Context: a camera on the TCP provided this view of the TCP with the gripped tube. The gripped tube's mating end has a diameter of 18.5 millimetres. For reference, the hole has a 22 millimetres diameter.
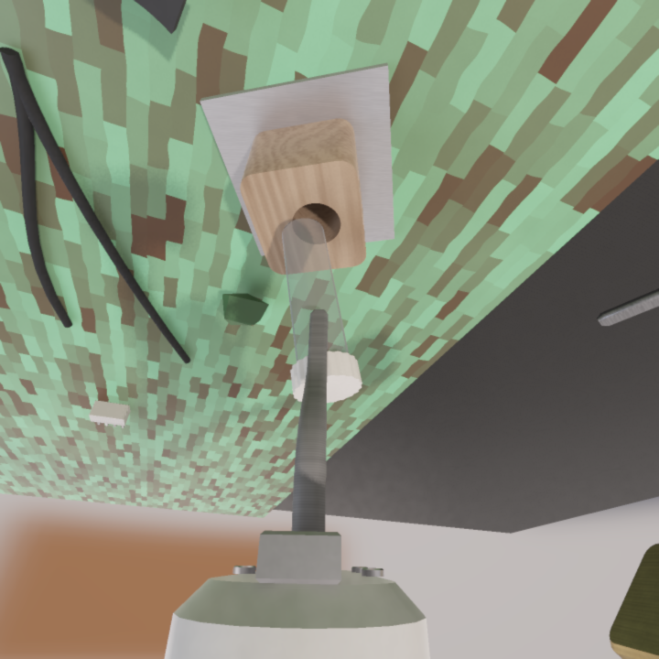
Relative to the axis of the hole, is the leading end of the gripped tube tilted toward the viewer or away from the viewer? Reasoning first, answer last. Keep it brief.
If it were straight, the gripped tube would be seen about 37° from end-on
It's seen about 43° from end-on
Its rear end leans 43 - 37 = 6° away from the viewer, so its leading end points toward the viewer
Answer: toward
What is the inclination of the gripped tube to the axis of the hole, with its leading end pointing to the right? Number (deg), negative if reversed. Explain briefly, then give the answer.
Leading end at [302, 233]
50 mm back along its center line: [318, 329]
If it were straight, that would be at [295, 321]
The difference has a component of 23.5 px to the right
At about 2.79 px/mm, that's 23.5 / 2.79 = 8.4 mm
Its rear end leans asin(8.4 / 50) = 10° that way, so its leading end points to the left
Answer: -10
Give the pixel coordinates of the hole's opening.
[316, 224]
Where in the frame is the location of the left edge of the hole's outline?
[292, 222]
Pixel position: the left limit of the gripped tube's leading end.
[283, 233]
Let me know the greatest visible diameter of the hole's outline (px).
49 px
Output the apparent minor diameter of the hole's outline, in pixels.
41 px
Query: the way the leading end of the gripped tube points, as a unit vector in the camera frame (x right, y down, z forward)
[-0.15, -0.84, 0.52]
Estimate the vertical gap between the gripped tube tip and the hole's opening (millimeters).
7.3 mm
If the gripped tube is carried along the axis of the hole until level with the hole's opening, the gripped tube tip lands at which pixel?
[303, 223]
